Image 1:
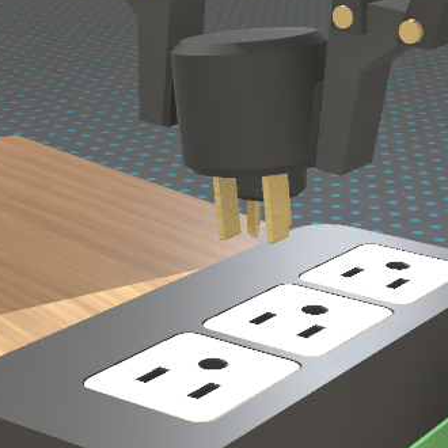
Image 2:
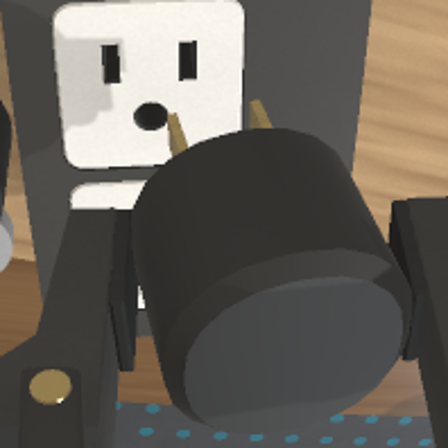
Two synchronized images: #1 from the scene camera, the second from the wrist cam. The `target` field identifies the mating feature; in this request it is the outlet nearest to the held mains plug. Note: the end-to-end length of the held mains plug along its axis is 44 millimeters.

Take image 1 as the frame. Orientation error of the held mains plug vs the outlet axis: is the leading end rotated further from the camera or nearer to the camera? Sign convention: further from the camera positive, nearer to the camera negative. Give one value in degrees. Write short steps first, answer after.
Leading end at (267, 233)
30 mm back along its center line: (254, 98)
If it were straight, that would be at (270, 100)
The difference has a component of 2.5 px further from the camera
At about 1.03 px/mm, that's 2.5 / 1.03 = 2.4 mm
Its rear end leans asin(2.4 / 30) = 5° that way, so its leading end points nearer to the camera
Answer: -5
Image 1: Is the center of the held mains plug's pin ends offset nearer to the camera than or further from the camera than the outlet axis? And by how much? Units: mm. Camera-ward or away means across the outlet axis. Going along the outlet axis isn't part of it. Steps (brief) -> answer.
Image 1: leading end at (267, 233), outlet at (300, 317)
Image 2: leading end at (214, 149), outlet at (150, 88)
Let g be the gap along the axis, d the offset away from image 1's camera, and s the offset to the right in image 1
s ≈ -7.7 mm
In image 1 it looks 18.4 mm out along the axis: 0.93 g + 0.37 d + 0.01 s = 18.4
In image 2 it looks 9.3 mm across the axis (right is positive): 0.54 d - 0.84 s = 9.3
Solving: g = 17.8 mm, d = 5.2 mm
Answer: Further, 5.2 mm
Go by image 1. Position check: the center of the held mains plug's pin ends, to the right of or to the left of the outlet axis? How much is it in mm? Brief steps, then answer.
Leading end at (267, 233), outlet at (300, 317)
Gap along the axis ≈ 17.8 mm
Pushed straight in, it lands at (265, 308)
Its miss has a component of 34.7 px to the left
Scale that way ≈ 4.51 px/mm
Offset = 34.7 / 4.51 = 7.7 mm
Answer: Left, 7.7 mm
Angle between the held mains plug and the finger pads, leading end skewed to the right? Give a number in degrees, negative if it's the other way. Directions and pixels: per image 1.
+12
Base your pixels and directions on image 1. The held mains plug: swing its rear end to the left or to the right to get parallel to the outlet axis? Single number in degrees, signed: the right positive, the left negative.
+6
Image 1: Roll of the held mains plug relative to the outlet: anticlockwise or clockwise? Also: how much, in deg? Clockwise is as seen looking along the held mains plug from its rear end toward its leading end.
Anticlockwise, 2°
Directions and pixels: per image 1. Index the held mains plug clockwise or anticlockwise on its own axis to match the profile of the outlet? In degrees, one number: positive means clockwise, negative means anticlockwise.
+2
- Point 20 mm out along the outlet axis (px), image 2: (155, 160)
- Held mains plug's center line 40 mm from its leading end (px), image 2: (287, 339)
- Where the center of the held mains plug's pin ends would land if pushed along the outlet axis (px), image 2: (205, 85)
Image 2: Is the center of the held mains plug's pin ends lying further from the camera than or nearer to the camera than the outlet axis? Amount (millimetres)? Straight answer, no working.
Further, 0.7 mm
